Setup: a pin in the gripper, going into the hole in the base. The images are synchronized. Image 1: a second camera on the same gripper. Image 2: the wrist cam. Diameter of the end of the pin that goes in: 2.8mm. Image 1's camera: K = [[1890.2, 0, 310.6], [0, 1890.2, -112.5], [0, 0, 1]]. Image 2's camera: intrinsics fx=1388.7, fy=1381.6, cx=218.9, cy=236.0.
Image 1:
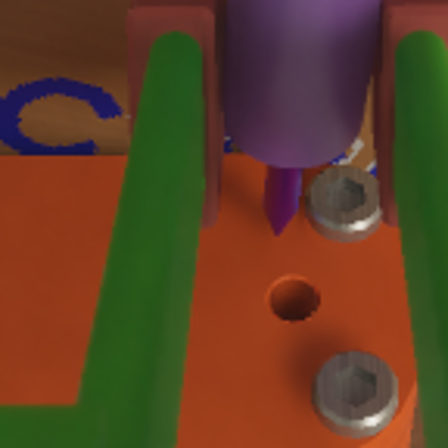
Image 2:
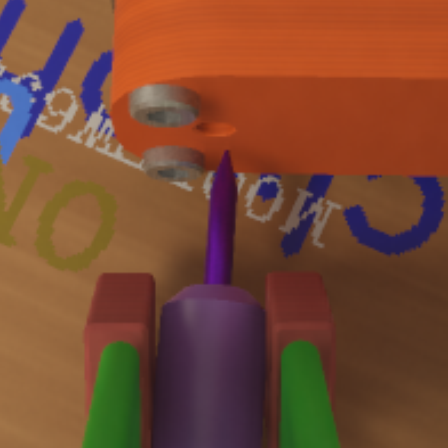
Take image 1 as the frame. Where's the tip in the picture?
[276, 234]

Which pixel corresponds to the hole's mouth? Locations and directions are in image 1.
[293, 298]

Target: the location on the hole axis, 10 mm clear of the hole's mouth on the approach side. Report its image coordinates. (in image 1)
[296, 225]

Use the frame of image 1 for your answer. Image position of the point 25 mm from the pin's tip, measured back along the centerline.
[300, 38]

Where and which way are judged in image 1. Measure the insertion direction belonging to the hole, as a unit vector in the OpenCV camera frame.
[-0.03, 0.70, 0.72]

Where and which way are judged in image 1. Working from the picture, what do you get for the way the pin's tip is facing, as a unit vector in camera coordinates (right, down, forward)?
[-0.08, 0.68, 0.73]

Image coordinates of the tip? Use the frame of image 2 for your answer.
[227, 150]

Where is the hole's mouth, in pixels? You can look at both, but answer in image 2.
[214, 129]

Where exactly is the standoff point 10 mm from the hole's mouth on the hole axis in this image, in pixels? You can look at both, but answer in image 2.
[212, 228]

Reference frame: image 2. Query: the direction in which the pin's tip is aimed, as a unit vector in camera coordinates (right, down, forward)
[0.07, -0.96, 0.28]

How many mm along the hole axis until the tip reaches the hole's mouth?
0.2 mm

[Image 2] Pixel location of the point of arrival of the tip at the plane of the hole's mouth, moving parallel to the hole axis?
[227, 148]

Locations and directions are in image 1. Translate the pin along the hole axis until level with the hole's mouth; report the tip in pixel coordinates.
[276, 235]

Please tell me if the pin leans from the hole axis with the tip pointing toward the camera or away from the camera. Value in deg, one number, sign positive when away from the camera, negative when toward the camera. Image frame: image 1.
1

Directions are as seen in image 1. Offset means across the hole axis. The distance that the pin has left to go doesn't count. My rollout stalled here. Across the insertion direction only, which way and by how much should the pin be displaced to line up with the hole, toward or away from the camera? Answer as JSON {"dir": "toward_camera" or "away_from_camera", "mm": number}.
{"dir": "toward_camera", "mm": 5.7}

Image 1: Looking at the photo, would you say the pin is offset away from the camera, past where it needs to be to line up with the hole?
Yes

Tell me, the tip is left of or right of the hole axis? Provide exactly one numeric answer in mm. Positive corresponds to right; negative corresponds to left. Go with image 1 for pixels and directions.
-1.5

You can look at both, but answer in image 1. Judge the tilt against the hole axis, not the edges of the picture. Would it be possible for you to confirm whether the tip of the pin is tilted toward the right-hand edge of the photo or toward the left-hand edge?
It is tilted toward the left-hand edge.

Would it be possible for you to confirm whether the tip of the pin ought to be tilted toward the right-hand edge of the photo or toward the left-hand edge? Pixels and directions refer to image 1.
It ought to be tilted toward the right-hand edge.
